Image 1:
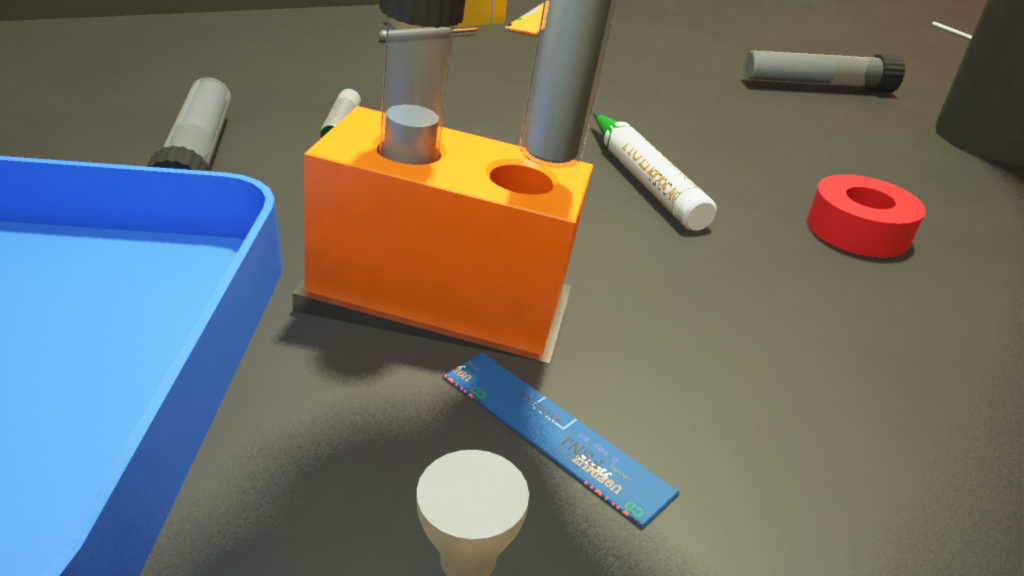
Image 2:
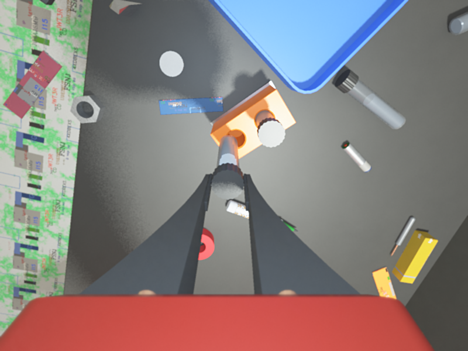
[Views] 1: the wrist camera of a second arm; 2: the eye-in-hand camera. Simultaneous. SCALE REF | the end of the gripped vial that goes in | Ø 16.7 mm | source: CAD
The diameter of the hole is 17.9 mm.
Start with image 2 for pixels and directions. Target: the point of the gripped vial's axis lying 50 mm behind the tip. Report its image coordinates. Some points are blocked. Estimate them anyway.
(228, 163)

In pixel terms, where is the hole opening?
(235, 139)

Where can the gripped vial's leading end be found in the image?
(228, 143)

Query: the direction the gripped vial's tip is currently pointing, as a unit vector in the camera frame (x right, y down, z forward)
[-0.01, -0.41, 0.91]

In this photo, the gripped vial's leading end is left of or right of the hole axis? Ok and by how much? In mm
Left, 7 mm

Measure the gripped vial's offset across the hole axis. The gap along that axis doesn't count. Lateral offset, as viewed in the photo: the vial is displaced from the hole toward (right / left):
Left

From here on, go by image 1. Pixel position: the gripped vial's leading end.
(549, 154)

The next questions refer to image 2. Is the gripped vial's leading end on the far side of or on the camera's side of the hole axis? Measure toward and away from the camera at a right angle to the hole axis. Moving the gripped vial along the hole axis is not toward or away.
Far side

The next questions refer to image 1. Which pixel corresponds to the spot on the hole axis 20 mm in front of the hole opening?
(535, 107)

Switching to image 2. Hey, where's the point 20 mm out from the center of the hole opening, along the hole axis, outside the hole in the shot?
(236, 145)

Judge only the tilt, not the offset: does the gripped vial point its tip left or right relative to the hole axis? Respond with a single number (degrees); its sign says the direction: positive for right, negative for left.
-1

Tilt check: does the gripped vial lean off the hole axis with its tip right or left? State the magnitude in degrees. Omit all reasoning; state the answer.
Left, 1°

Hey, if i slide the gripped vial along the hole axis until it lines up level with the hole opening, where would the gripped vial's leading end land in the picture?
(228, 140)

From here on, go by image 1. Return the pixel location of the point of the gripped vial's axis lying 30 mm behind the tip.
(572, 41)

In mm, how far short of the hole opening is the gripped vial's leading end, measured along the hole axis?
9 mm

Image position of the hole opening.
(522, 175)

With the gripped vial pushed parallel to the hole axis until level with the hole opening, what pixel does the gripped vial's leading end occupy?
(543, 186)

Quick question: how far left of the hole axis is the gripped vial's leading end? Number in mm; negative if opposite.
-6
